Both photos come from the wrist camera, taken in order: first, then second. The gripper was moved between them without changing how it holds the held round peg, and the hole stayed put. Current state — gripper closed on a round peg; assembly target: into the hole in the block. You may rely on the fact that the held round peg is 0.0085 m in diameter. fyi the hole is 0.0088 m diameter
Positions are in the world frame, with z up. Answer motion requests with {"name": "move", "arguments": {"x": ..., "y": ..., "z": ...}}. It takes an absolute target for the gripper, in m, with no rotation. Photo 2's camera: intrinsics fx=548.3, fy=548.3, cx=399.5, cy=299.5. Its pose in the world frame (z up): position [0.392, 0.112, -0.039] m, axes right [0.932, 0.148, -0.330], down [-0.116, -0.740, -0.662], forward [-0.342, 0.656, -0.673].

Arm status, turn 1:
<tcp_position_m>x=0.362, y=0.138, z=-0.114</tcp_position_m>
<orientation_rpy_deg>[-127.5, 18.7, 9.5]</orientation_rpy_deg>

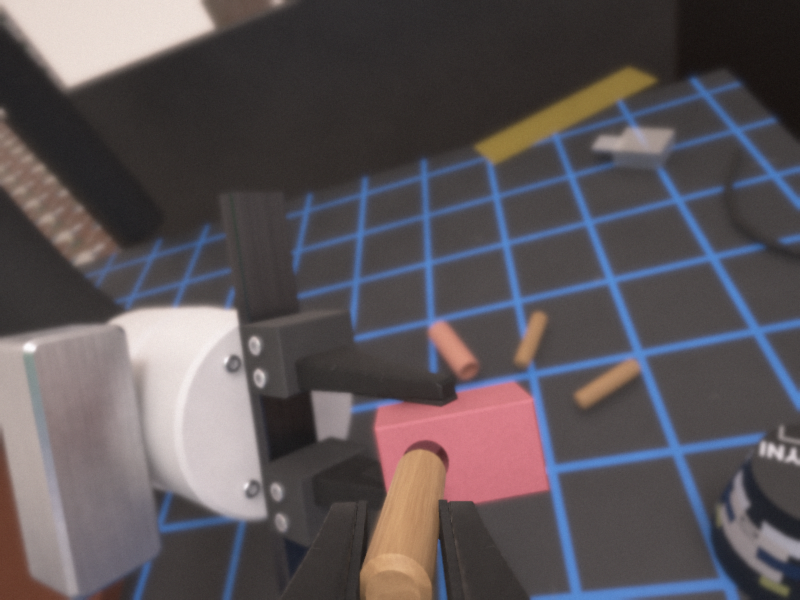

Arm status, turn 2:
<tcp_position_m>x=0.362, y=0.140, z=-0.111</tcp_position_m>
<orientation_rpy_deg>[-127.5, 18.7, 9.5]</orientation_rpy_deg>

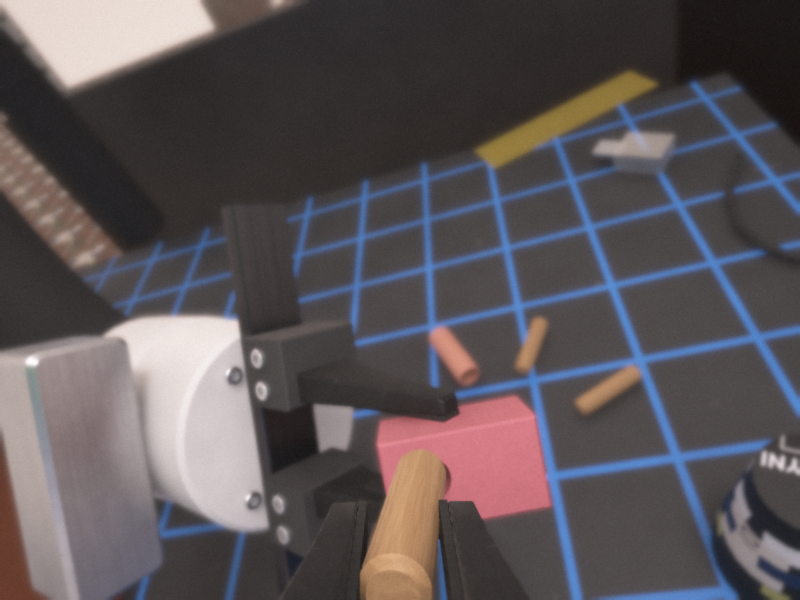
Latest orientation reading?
[-127.5, 18.7, 9.5]
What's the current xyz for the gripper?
x=0.362, y=0.140, z=-0.111
